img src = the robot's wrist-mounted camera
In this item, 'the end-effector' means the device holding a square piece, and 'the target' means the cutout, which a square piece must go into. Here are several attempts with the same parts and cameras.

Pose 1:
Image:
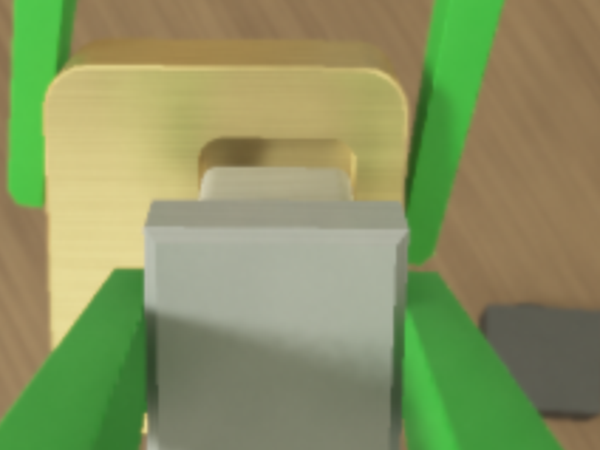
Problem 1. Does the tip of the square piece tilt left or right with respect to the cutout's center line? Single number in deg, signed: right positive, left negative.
0.0
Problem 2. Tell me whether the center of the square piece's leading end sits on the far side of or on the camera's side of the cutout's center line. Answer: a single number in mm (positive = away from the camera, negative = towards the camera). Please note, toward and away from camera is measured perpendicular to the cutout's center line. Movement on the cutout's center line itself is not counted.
0
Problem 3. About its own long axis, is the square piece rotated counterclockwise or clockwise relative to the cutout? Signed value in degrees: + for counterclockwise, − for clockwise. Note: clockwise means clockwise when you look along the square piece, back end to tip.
0.0
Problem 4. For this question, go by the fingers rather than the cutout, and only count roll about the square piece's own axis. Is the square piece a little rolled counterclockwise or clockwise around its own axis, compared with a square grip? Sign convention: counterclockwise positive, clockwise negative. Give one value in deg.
0.0
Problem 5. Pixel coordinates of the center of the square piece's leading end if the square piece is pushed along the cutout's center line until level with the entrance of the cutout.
(276, 213)
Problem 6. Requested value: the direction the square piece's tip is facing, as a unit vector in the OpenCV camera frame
[0.02, -0.27, 0.96]

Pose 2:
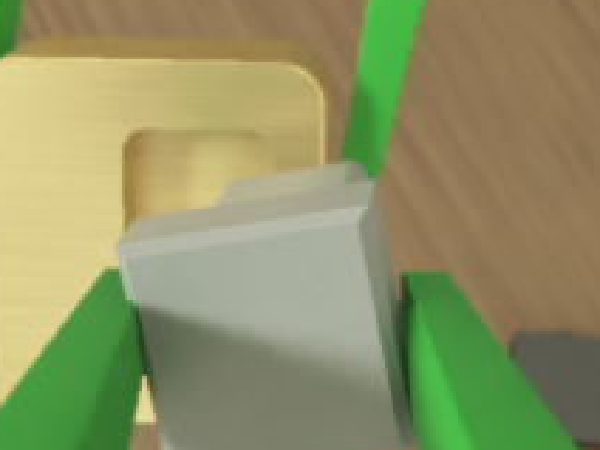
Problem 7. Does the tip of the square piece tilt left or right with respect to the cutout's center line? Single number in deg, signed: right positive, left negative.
3.0
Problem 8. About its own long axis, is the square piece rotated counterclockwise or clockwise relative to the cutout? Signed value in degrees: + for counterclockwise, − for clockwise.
12.0
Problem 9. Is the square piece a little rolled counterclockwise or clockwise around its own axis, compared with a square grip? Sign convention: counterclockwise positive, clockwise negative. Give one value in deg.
12.0
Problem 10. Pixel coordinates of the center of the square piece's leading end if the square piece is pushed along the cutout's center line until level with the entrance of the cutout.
(310, 211)
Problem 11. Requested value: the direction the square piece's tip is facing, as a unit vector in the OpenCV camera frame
[0.14, -0.25, 0.96]

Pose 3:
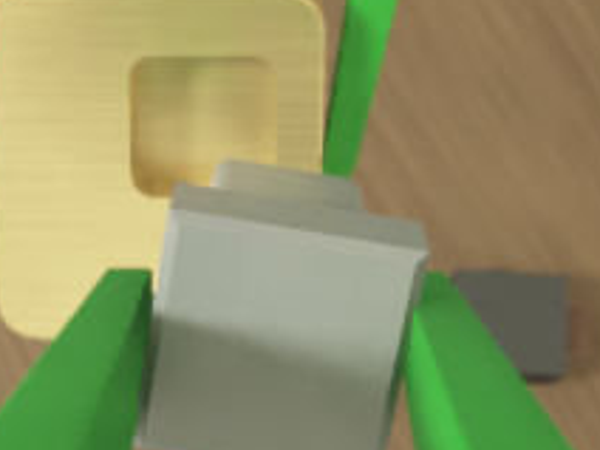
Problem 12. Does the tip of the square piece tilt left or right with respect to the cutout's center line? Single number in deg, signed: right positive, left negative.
0.0
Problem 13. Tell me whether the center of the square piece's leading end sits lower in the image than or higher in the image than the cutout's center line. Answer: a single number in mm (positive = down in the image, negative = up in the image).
6
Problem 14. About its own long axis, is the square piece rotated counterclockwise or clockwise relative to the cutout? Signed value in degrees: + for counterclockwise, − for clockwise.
-9.4
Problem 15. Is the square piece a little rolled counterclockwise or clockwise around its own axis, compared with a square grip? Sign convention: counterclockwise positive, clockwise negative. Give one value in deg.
-9.4
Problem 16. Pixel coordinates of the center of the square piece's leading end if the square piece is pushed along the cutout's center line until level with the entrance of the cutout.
(277, 182)
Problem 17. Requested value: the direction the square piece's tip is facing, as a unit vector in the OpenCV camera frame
[0.02, -0.27, 0.96]

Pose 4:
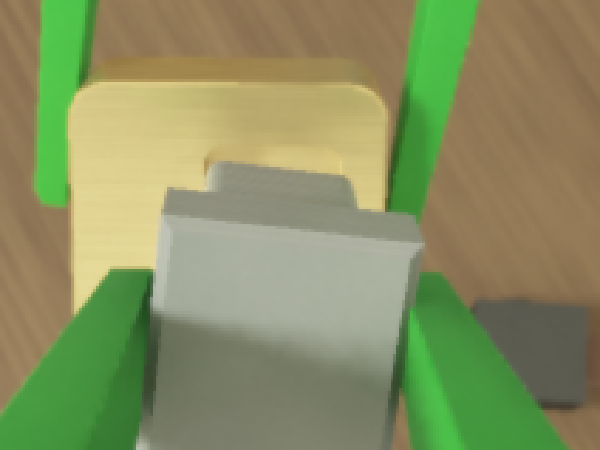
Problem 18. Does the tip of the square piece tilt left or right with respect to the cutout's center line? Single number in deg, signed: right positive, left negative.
-0.8
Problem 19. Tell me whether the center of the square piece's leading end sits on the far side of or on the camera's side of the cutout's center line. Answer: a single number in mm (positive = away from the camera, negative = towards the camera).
-6
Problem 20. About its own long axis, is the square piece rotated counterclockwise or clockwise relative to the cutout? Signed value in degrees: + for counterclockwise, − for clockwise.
-6.5
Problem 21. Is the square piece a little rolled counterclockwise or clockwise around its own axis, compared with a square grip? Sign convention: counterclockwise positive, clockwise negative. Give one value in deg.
-6.5
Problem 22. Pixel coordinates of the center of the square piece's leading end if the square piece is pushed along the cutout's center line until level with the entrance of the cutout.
(274, 166)
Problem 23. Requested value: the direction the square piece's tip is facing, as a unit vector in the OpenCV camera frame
[0.00, -0.27, 0.96]
